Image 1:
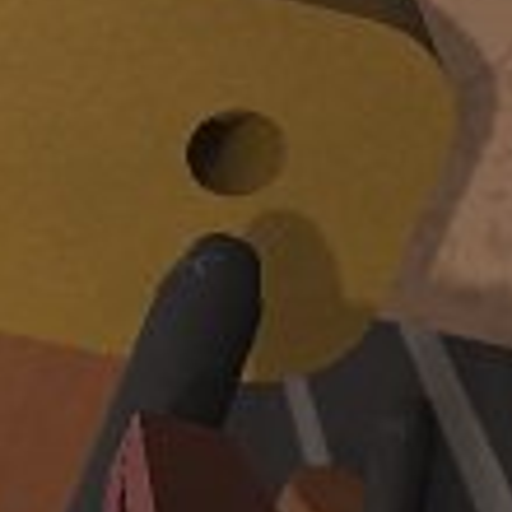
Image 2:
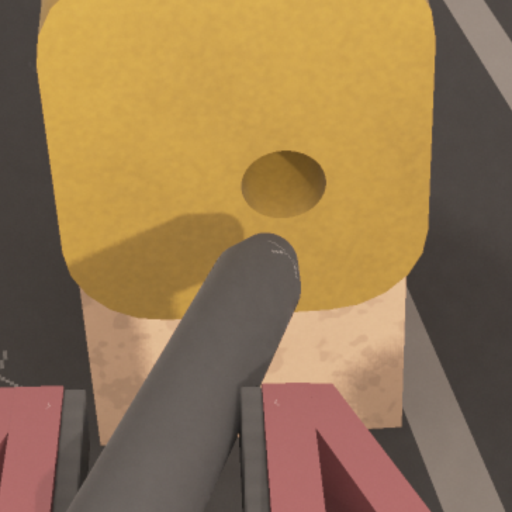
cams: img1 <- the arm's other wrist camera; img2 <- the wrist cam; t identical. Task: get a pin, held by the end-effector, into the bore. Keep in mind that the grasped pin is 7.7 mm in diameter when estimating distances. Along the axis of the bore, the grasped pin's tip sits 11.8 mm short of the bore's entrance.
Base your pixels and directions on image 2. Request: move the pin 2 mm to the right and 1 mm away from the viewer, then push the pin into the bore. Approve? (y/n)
No. Tilt the pin's tail end 15° to the right and 17° away from the viewer, pivoting on its leading end. Then make that move, and push it straight in.
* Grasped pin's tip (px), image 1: [226, 258]
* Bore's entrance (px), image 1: [237, 154]
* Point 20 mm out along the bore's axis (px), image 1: [260, 303]
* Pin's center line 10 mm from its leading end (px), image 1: [188, 359]
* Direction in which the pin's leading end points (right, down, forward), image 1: [0.30, -0.66, 0.69]
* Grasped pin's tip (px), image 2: [268, 260]
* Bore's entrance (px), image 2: [283, 184]
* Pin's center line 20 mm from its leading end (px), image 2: [208, 374]
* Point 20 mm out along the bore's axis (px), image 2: [303, 333]
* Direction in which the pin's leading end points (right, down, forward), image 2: [0.28, -0.32, 0.91]
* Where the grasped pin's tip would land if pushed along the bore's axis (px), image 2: [259, 177]
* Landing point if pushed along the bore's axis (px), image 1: [215, 174]
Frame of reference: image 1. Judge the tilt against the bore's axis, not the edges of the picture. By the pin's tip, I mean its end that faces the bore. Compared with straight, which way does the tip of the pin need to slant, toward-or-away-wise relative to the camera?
Away from the camera
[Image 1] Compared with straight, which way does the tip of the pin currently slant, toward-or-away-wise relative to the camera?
Toward the camera
